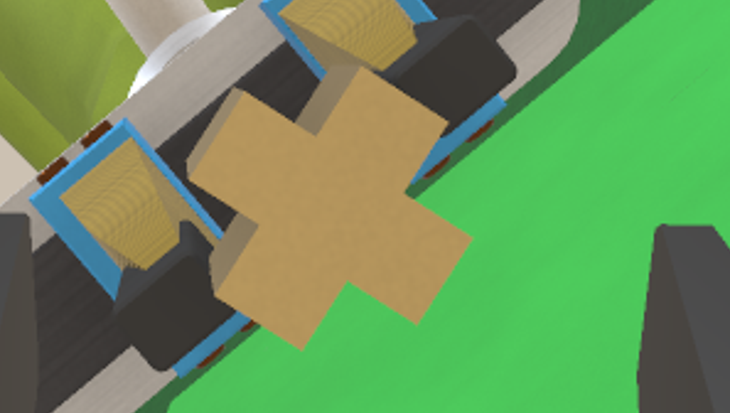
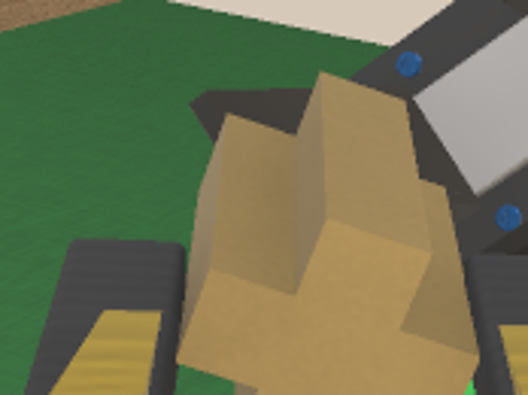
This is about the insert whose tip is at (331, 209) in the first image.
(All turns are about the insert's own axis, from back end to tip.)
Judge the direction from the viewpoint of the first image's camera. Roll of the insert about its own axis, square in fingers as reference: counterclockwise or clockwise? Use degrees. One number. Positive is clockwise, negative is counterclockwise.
-17
